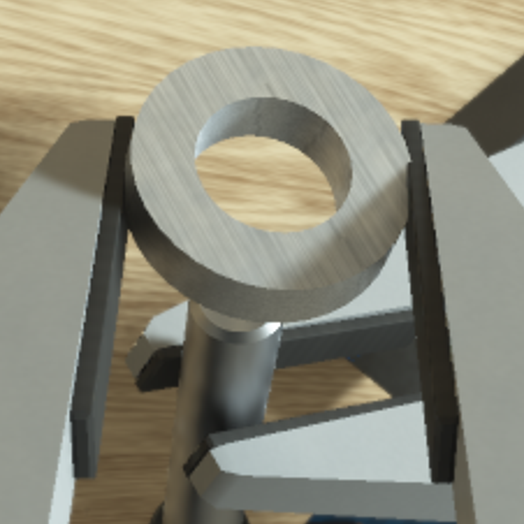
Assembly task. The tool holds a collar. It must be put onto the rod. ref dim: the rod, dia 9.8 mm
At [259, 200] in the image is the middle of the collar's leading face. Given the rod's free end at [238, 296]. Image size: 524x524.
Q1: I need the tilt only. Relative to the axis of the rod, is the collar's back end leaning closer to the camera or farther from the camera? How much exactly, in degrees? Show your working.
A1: If it were straight, the collar would be seen about 35° from end-on
It's seen about 34° from end-on
Its back end leans 35 - 34 = 1° closer to the camera, so its leading end points farther from the camera
Answer: Closer, 1°

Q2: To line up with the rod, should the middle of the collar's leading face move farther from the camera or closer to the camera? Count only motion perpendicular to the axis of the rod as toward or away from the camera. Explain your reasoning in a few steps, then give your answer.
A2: Leading end at [259, 200], rod at [238, 296]
Gap along the axis ≈ 24.2 mm
Pushed straight on, it lands at [236, 339]
Its miss has a component of 42.8 px closer to the camera
Scale that way ≈ 8.78 px/mm
Offset = 42.8 / 8.78 = 4.9 mm
Answer: Farther

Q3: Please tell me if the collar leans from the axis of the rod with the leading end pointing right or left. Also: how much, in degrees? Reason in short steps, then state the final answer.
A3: Leading end at [259, 200]
10 mm back along its center line: [284, 137]
If it were straight, that would be at [271, 132]
The difference has a component of 13.5 px right
At about 12.16 px/mm, that's 13.5 / 12.16 = 1.1 mm
Its back end leans asin(1.1 / 10) = 6° that way, so its leading end points left
Answer: Left, 6°
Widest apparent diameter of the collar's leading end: 279 px
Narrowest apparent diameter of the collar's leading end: 231 px
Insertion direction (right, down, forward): [-0.09, 0.58, 0.81]
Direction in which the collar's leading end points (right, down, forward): [-0.20, 0.54, 0.82]
